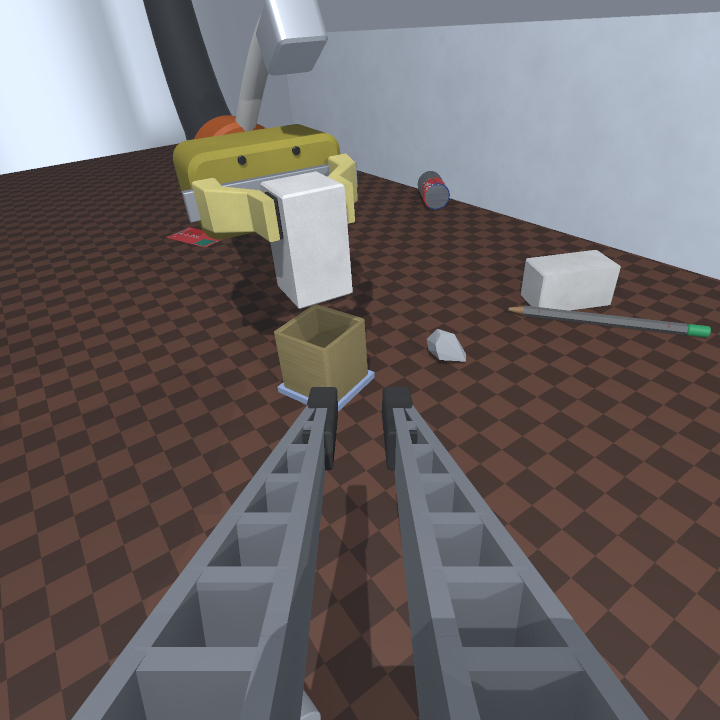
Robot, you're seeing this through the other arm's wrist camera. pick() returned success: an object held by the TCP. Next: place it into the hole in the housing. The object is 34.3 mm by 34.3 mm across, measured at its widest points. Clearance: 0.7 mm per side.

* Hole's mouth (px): (319, 325)
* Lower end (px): (314, 290)
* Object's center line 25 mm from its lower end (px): (309, 251)
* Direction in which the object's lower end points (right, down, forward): [0.06, 0.82, 0.58]
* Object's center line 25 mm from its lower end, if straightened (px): (309, 251)
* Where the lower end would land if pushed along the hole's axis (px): (319, 324)
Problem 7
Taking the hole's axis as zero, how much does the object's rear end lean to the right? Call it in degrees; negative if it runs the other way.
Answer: 0
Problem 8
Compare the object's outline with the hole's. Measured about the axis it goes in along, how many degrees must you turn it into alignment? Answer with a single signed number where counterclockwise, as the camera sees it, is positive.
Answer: +27 degrees
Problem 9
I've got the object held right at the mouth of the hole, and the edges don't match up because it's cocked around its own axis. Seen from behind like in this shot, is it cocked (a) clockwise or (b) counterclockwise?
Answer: a
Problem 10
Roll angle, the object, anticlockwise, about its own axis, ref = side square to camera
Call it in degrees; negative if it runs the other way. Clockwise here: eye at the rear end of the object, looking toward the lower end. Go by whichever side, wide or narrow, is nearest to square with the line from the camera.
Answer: 20
